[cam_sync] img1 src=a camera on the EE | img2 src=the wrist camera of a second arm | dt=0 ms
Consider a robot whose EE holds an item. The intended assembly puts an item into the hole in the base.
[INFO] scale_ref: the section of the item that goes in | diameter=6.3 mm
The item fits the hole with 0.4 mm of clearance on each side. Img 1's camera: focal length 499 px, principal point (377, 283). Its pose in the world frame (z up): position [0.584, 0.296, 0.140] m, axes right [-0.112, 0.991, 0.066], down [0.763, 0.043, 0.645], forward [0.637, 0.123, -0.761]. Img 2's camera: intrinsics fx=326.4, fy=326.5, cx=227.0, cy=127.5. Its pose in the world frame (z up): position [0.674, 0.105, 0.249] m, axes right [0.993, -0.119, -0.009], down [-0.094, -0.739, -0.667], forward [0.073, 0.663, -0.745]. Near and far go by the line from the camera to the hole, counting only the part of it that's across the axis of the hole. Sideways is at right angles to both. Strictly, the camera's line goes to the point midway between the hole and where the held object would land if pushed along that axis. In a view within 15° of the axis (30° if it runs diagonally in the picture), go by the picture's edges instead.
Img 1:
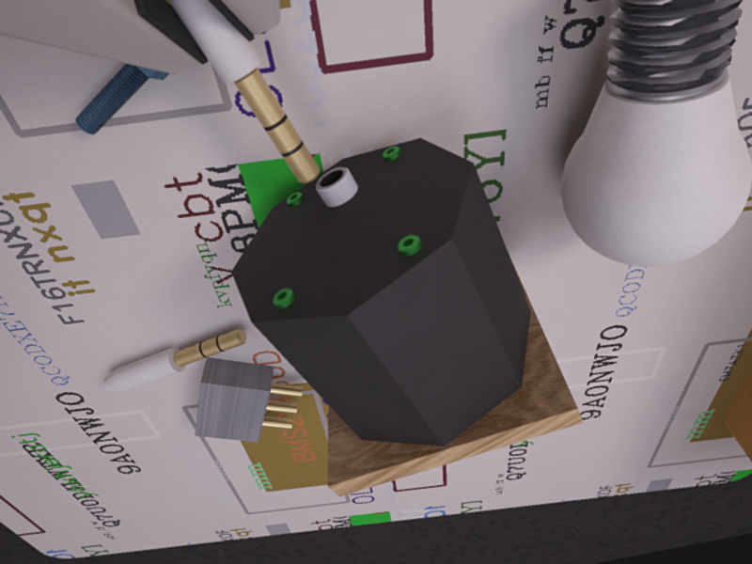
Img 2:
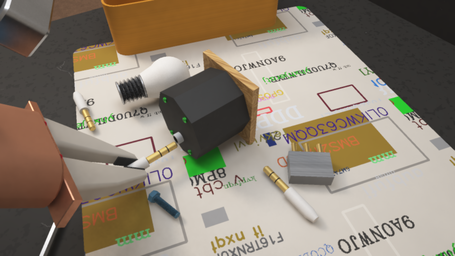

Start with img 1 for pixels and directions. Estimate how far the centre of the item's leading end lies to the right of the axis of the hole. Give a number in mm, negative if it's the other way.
-4.5
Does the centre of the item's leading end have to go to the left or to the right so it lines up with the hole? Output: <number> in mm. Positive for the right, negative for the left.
4.5
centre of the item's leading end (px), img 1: (310, 177)
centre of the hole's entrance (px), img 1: (331, 178)
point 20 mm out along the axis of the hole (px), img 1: (290, 111)
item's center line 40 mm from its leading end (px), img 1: (215, 27)
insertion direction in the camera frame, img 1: [0.43, 0.67, 0.61]
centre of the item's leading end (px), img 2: (176, 144)
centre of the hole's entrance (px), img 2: (175, 139)
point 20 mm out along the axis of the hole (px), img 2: (156, 150)
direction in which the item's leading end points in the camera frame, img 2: [0.78, -0.48, 0.41]
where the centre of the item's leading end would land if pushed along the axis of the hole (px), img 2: (178, 142)
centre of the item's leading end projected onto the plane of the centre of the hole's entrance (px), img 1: (315, 185)
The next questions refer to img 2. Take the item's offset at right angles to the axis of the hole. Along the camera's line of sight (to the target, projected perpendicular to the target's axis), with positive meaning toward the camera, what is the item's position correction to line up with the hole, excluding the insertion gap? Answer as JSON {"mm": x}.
{"mm": -2.8}
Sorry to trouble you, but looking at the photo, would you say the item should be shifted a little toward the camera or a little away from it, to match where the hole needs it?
away
